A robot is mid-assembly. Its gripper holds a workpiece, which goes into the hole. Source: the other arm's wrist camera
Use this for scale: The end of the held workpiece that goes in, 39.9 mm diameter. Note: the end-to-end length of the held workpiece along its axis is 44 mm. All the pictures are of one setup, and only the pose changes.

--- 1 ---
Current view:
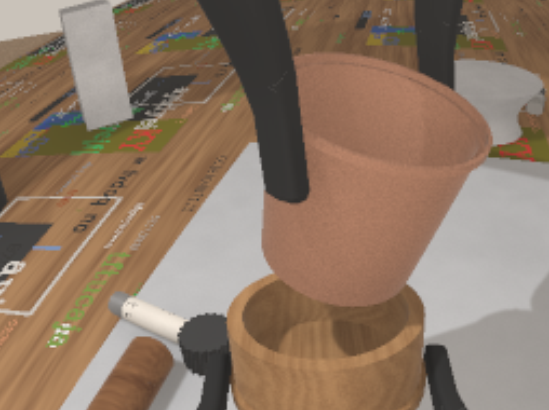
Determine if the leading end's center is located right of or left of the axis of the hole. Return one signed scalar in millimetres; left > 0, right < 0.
-4
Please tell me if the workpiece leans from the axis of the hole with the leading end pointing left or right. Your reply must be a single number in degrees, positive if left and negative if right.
14

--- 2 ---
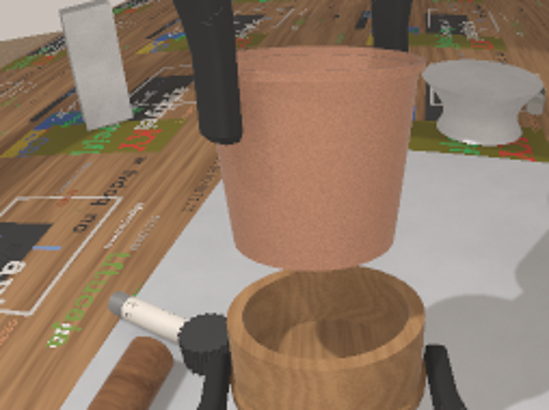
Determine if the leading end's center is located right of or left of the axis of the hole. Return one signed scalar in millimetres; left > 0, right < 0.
2
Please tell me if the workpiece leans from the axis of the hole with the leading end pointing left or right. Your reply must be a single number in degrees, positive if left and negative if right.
2

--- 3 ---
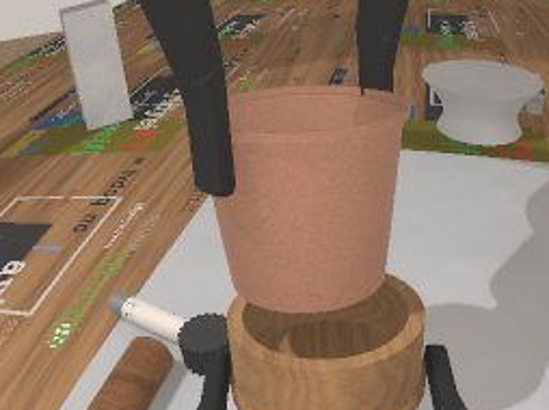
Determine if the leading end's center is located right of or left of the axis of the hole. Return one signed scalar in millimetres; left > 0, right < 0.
4
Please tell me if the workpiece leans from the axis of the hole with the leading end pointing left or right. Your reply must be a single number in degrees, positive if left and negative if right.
0

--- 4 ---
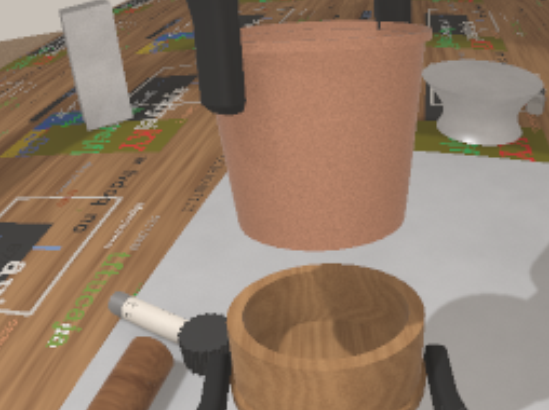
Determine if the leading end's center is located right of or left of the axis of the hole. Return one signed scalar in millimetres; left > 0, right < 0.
0
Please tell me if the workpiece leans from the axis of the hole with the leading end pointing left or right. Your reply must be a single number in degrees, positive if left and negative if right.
0

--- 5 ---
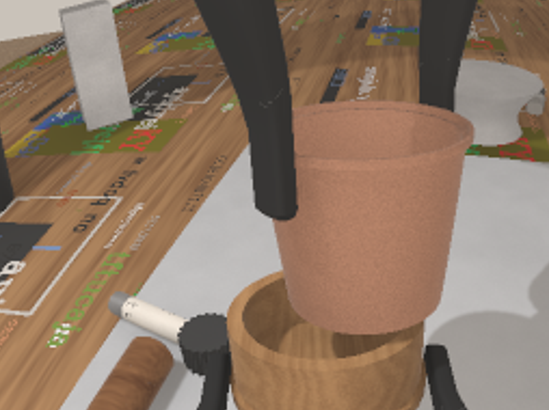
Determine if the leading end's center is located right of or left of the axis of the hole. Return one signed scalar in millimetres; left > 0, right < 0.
-10
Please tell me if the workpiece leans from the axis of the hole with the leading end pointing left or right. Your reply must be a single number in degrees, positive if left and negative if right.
-1

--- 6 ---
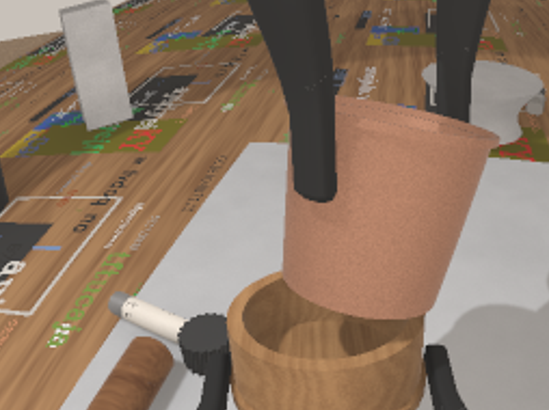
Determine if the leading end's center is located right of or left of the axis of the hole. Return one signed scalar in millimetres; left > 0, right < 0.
-9
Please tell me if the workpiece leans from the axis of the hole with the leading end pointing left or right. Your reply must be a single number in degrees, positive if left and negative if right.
12

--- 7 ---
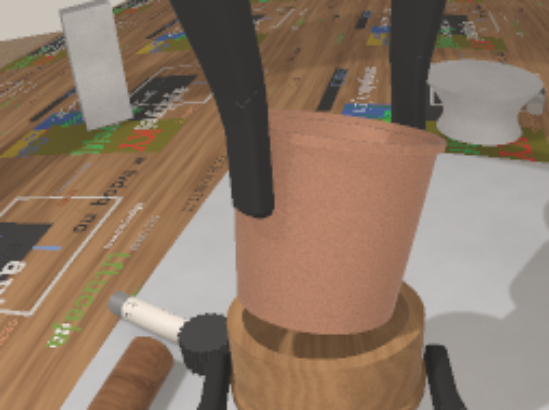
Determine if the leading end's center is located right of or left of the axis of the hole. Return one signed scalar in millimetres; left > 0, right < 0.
2
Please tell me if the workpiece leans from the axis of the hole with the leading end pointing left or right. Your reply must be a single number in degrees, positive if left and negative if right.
9

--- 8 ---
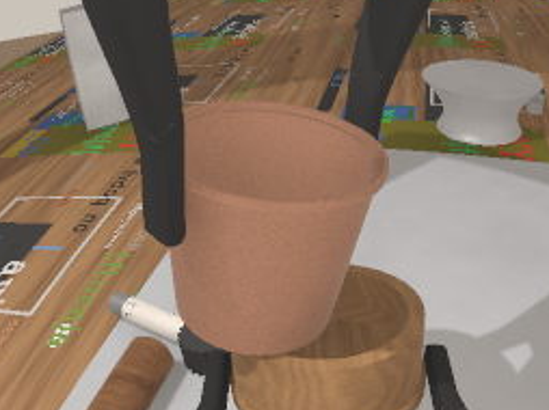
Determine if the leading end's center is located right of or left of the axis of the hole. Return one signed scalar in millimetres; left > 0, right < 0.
18
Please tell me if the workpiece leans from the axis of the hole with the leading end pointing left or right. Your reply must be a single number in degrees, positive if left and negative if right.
10
